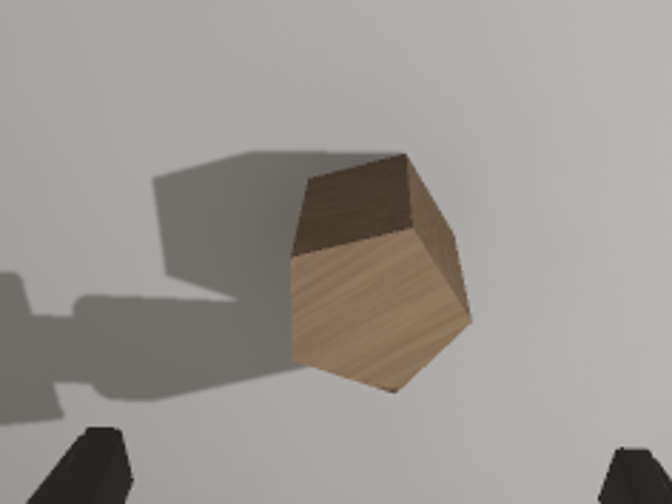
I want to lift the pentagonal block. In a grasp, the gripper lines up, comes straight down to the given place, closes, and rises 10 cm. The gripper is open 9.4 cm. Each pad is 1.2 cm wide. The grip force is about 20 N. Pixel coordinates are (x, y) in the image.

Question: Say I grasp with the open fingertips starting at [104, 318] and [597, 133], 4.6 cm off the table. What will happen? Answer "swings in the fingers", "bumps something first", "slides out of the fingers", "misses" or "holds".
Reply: misses
